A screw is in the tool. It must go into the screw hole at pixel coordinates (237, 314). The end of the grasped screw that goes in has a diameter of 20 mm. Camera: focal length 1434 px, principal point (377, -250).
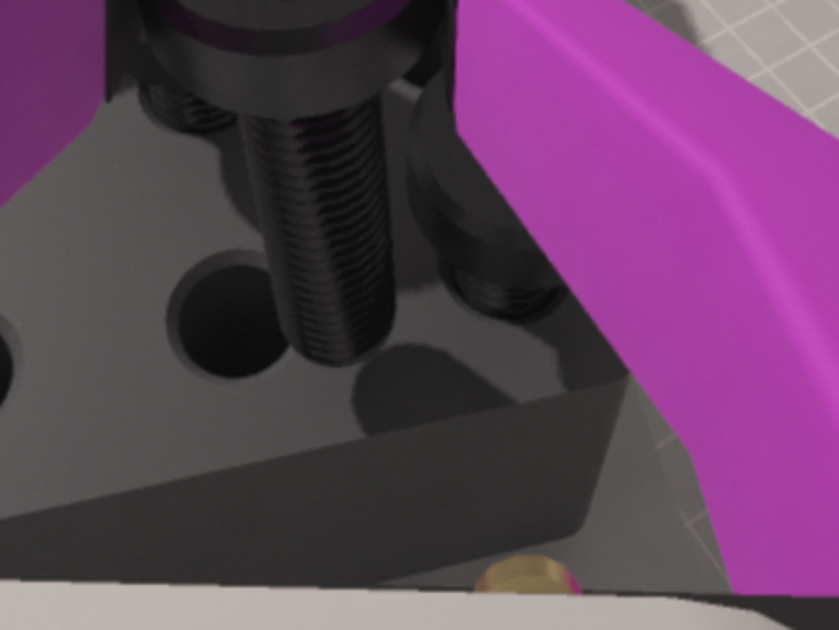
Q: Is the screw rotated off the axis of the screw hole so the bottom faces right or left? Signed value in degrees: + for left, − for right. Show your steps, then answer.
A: Bottom at (338, 311)
50 mm back along its center line: (315, 144)
If it were straight, that would be at (340, 140)
The difference has a component of 25.0 px left
At about 7.09 px/mm, that's 25.0 / 7.09 = 3.5 mm
Its upper end leans asin(3.5 / 50) = 4° that way, so its bottom points right
So: -4
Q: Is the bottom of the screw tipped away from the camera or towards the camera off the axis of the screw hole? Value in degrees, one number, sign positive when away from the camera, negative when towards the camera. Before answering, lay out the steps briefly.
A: If it were straight, the screw would be seen about 27° from end-on
It's seen about 26° from end-on
Its upper end leans 27 - 26 = 1° towards the camera, so its bottom points away from the camera
So: 1
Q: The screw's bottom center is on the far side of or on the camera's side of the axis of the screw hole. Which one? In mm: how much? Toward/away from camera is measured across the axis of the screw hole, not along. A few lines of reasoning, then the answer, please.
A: Bottom at (338, 311), screw hole at (237, 314)
Gap along the axis ≈ 12.6 mm
Pushed straight in, it lands at (337, 346)
Its miss has a component of 39.1 px towards the camera
Scale that way ≈ 5.64 px/mm
Offset = 39.1 / 5.64 = 6.9 mm
So: 6.9 mm to the camera's side
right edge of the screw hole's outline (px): (296, 310)
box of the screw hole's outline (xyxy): [177, 259, 296, 373]
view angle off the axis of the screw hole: 27°
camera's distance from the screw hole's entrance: 26.8 cm
